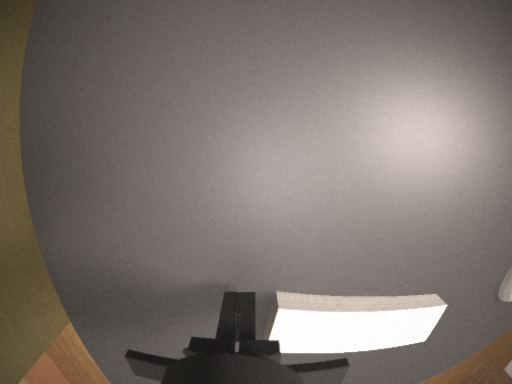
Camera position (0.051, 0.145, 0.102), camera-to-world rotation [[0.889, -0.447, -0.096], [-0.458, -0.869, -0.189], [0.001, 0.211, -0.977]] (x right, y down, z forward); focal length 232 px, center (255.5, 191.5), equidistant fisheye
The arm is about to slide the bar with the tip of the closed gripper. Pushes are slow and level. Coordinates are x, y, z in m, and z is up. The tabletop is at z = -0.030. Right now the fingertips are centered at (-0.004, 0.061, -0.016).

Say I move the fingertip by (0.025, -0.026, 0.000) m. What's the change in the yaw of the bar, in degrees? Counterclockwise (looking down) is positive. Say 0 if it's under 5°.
0

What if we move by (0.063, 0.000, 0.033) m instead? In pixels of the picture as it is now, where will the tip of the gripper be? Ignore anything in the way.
(350, 298)

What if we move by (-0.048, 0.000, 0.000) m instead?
(181, 324)
